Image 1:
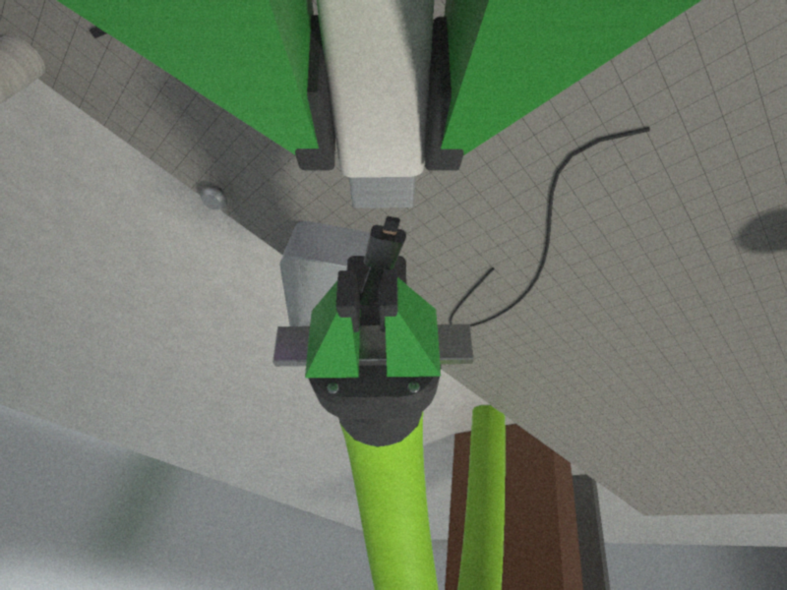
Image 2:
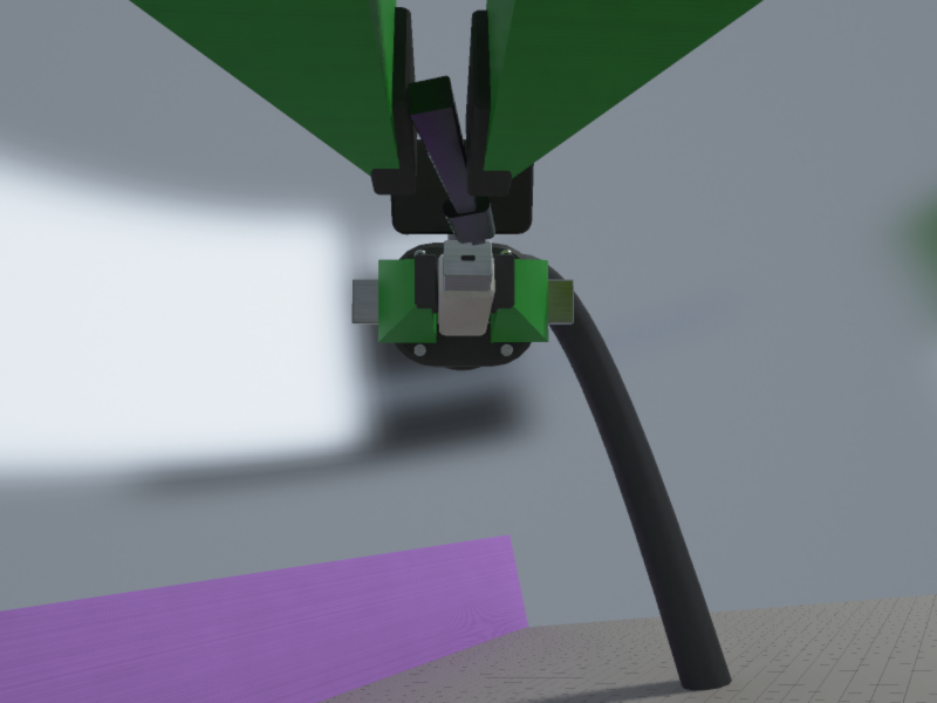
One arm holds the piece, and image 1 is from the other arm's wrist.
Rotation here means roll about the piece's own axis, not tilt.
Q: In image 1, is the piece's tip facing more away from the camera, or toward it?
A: toward
